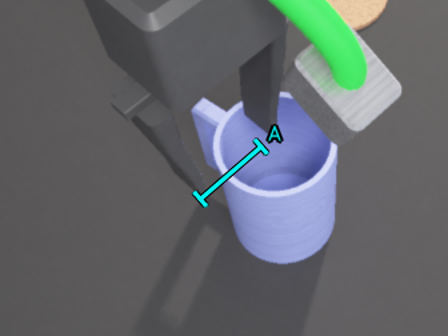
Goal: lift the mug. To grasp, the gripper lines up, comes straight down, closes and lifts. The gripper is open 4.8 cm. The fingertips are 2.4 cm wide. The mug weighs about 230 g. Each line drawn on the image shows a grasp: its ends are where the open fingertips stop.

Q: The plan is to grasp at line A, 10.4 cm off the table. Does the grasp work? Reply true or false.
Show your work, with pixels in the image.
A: Open fingertips: (200, 199) and (261, 146)
Way in: clear.
Between the pads: nothing. They close 0.3 cm short of it.
Answer: false
